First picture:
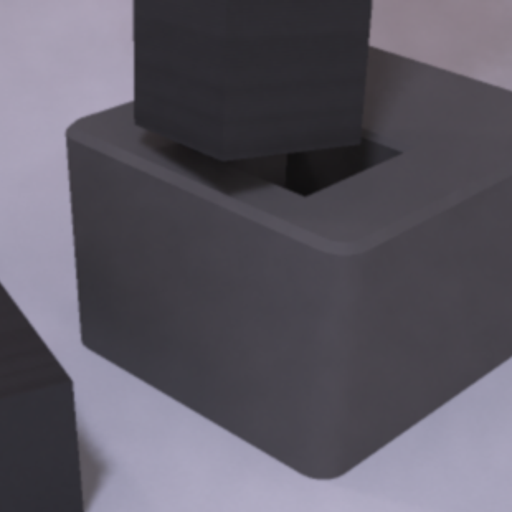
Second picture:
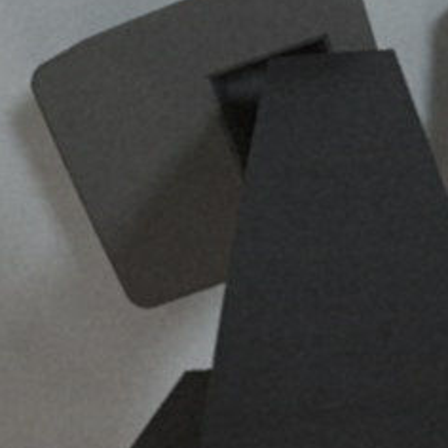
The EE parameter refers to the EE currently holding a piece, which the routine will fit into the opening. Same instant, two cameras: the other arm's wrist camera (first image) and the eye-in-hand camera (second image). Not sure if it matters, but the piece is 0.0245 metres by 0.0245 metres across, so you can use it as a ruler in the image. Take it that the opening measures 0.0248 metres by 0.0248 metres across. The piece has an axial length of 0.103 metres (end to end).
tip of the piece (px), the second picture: (335, 110)
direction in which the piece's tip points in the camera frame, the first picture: [-0.05, 0.87, 0.49]
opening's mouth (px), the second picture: (285, 114)
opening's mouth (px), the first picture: (296, 145)
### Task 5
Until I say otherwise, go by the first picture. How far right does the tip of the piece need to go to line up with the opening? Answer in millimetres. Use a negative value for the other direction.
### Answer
7.8
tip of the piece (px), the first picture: (245, 134)
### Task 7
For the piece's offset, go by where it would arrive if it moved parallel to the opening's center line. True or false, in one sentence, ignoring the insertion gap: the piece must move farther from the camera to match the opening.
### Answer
True, it must move farther from the camera.
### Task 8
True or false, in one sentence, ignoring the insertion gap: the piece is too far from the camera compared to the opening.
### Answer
False, it is not too far from the camera.
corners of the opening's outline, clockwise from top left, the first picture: (184, 143), (289, 104), (406, 147), (304, 193)
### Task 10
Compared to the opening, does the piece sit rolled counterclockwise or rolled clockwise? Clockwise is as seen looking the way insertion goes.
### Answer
clockwise
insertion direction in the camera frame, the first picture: [-0.04, 0.78, 0.63]
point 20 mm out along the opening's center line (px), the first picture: (304, 13)
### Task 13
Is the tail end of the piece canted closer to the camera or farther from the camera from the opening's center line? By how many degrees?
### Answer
farther, 9°
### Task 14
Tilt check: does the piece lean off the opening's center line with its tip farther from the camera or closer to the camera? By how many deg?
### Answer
closer, 9°
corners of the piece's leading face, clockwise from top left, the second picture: (269, 57), (394, 48), (398, 160), (281, 169)
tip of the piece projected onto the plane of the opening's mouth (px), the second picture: (333, 106)
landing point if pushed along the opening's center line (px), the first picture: (245, 159)
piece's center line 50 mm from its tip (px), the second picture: (345, 235)
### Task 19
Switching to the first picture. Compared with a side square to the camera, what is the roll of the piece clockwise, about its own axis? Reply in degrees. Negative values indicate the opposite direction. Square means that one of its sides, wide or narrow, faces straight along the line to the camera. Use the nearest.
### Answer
-35
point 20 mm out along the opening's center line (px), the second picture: (291, 138)
